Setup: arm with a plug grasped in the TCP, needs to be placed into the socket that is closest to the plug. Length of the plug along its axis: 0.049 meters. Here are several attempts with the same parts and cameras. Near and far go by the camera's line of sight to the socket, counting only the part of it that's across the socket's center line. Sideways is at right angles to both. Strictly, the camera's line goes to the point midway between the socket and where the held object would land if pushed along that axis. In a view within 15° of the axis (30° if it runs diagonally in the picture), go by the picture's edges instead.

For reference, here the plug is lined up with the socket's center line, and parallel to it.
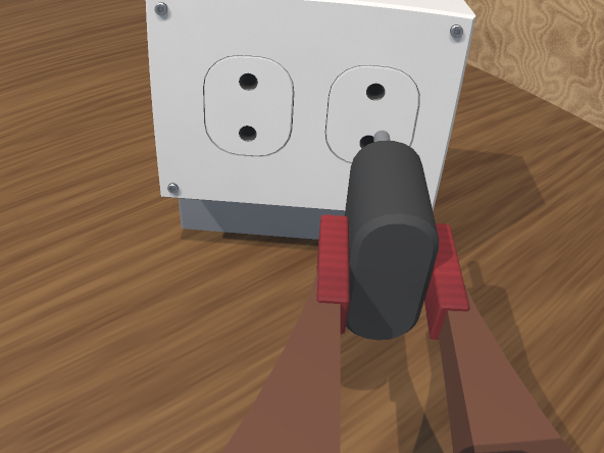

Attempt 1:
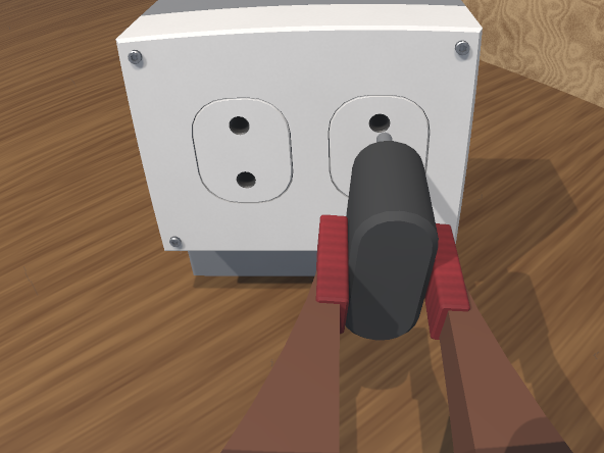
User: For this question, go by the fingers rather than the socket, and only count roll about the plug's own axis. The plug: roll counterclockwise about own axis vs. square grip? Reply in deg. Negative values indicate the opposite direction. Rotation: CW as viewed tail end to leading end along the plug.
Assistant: 0

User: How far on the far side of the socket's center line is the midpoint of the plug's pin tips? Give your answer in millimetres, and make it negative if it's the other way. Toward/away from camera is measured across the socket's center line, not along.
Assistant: -0.1

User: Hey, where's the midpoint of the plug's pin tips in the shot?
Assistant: (379, 168)

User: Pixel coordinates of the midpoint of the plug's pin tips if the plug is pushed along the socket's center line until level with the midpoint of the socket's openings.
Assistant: (377, 151)

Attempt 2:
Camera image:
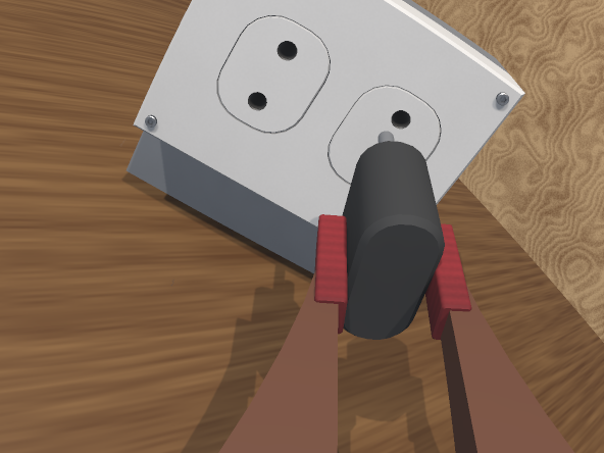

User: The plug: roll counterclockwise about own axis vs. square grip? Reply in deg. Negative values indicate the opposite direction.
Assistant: -7

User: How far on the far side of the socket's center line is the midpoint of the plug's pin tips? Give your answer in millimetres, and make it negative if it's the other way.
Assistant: -1.4

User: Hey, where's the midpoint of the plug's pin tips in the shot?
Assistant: (377, 165)

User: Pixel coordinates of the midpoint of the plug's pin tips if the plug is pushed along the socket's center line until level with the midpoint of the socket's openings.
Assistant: (376, 139)

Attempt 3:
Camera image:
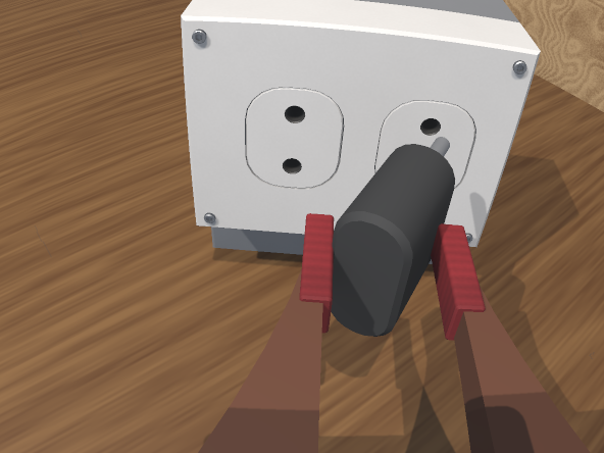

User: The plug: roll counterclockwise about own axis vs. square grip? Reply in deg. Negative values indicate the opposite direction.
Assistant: 0

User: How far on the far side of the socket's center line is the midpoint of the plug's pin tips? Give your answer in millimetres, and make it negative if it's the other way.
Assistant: -5.5

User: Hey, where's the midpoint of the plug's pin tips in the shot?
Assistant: (435, 171)

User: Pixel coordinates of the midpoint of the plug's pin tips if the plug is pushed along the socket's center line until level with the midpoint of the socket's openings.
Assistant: (428, 136)

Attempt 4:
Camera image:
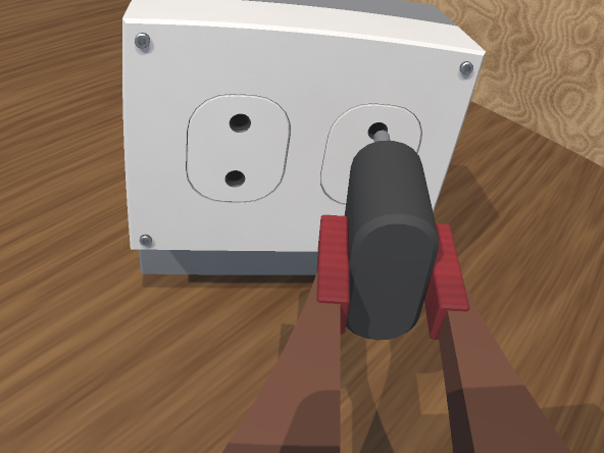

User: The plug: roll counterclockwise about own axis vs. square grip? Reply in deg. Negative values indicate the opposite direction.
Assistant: 0

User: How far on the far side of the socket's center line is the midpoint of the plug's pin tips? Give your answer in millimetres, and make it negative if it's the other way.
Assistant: -5.7

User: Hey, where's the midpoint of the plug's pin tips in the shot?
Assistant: (377, 165)

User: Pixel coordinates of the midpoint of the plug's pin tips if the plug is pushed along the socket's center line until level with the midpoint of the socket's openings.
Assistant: (366, 143)

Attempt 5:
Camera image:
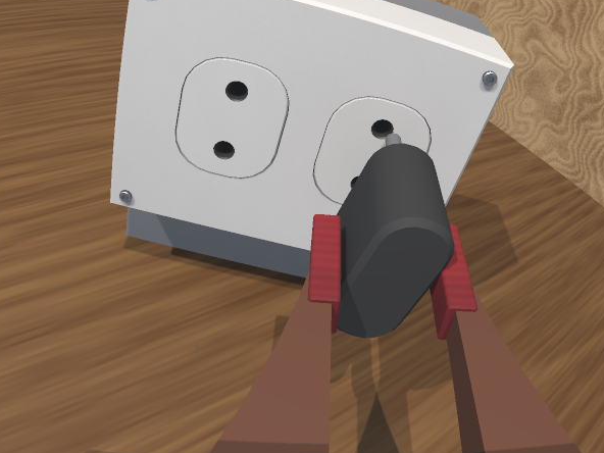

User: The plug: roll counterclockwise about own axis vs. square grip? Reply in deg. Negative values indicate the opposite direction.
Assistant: -20

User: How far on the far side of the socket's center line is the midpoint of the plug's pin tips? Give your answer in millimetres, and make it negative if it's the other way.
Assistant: 2.0

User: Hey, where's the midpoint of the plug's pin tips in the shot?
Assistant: (377, 165)

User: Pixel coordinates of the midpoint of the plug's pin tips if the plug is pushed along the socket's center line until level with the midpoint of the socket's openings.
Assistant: (376, 163)

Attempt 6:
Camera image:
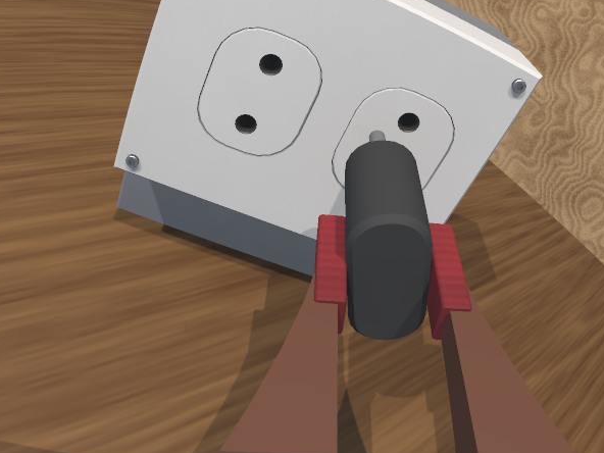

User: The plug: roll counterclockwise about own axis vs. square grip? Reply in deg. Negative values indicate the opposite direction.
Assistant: 8

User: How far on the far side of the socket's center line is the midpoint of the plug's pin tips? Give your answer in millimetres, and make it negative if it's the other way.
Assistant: 2.8

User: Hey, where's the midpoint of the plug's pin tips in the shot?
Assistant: (377, 165)

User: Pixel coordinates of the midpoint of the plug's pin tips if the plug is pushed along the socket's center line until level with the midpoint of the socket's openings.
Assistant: (376, 161)

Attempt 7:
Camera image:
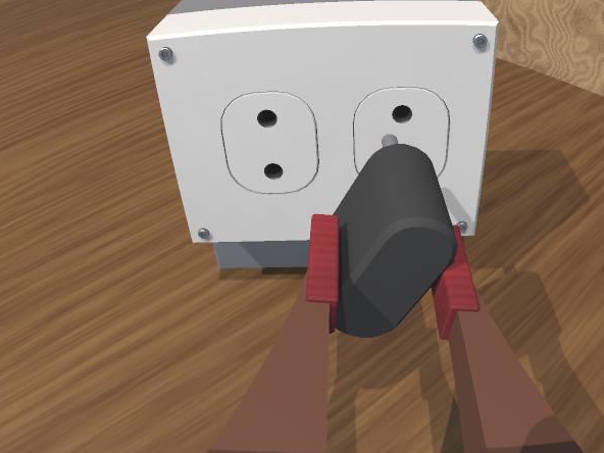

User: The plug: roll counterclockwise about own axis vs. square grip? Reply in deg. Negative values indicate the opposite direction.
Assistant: -22

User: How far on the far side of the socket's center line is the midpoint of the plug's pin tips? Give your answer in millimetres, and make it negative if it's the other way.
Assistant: -2.9

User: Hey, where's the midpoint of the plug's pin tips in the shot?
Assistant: (372, 166)

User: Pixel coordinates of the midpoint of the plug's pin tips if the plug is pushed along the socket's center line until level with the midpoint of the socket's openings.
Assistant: (369, 137)
